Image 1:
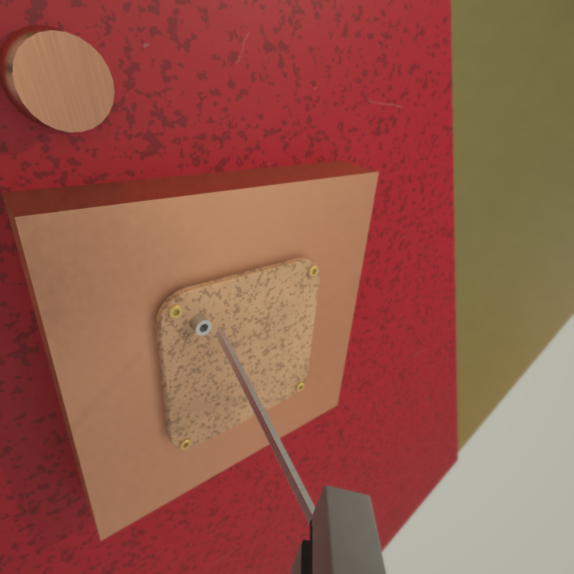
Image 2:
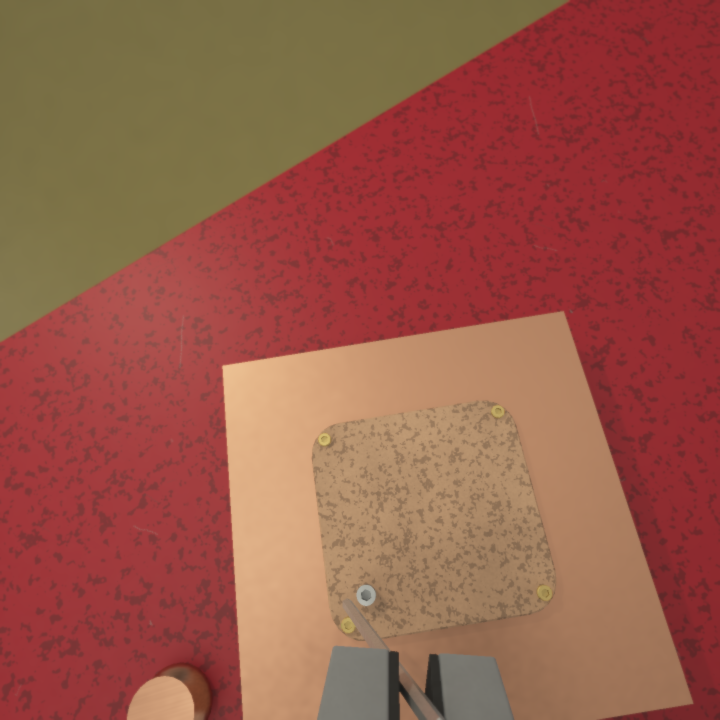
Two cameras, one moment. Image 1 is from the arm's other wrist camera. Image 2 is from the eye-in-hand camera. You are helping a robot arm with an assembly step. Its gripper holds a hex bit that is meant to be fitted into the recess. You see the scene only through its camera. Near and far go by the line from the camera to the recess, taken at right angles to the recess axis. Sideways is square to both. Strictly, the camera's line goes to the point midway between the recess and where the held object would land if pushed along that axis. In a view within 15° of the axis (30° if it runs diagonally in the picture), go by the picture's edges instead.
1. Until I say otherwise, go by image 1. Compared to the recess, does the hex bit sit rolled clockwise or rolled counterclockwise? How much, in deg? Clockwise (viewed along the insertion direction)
12° clockwise

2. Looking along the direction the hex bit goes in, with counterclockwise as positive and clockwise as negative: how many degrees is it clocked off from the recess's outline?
-12°

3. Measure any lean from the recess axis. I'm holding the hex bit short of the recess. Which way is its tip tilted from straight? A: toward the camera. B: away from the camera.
A

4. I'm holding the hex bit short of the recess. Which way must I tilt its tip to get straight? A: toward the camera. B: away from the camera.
B

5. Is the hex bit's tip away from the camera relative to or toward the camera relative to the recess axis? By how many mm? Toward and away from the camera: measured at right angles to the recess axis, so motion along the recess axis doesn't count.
5 mm toward

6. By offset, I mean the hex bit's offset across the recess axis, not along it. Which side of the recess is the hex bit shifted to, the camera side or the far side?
The camera side, 5 mm.

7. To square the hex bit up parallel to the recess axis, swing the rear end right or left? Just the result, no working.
right

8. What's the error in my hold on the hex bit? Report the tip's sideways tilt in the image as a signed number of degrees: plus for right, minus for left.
14°
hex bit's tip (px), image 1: [219, 333]
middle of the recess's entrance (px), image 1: [203, 328]
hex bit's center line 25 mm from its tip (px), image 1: [252, 398]
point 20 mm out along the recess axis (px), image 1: [235, 360]
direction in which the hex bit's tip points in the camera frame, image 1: [-0.46, -0.63, 0.63]
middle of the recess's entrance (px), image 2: [366, 595]
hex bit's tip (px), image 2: [346, 603]
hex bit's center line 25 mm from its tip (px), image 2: [364, 627]
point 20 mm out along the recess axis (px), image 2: [363, 601]
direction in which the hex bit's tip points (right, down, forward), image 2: [-0.19, 0.24, 0.95]
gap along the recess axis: 12 mm
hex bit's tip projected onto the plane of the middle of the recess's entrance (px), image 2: [349, 599]
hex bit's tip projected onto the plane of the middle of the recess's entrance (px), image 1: [202, 315]
